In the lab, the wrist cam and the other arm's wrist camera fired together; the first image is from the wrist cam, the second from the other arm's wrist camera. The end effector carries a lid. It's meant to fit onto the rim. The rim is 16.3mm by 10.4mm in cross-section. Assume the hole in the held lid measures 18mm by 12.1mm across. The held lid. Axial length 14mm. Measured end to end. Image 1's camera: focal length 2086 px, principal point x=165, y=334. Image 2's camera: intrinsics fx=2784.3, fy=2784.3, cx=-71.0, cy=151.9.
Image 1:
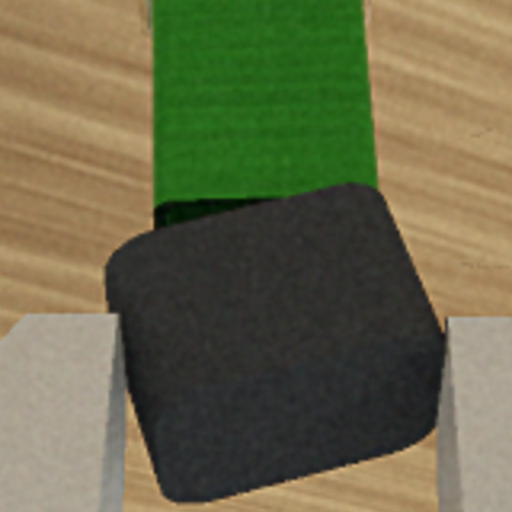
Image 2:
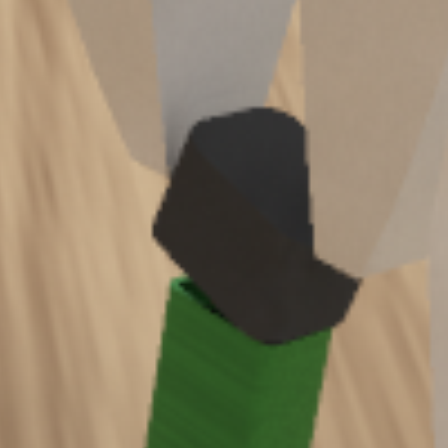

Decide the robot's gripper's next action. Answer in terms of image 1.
Tilt the lid's back end 15° to the left, pivoting on its leading end. Move the lid 1.7 mm to the right. Then push it straight on.

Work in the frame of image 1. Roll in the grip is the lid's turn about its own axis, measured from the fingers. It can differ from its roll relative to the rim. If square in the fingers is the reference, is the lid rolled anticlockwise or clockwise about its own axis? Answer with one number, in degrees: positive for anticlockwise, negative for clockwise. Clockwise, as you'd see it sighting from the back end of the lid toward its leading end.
0

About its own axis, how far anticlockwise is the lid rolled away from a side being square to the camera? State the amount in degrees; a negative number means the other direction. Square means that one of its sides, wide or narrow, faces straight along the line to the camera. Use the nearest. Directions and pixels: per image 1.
-12
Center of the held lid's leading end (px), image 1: x=245, y=268
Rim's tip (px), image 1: x=266, y=241
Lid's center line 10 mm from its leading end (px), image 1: x=287, y=379
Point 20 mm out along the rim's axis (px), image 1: x=277, y=478
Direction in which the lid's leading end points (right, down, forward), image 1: [-0.27, -0.79, 0.56]
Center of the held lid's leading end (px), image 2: x=247, y=272
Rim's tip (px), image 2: x=250, y=303
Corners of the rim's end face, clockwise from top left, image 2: x=163, y=281, x=234, y=260, x=339, y=325, x=268, y=348
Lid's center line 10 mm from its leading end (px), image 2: x=278, y=201
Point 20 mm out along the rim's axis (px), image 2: x=279, y=132
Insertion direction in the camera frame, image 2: [-0.10, 0.90, 0.43]
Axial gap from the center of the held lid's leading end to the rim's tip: 2.8 mm
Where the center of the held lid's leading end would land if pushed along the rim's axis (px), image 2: x=243, y=295
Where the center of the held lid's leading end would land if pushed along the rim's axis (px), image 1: x=243, y=237
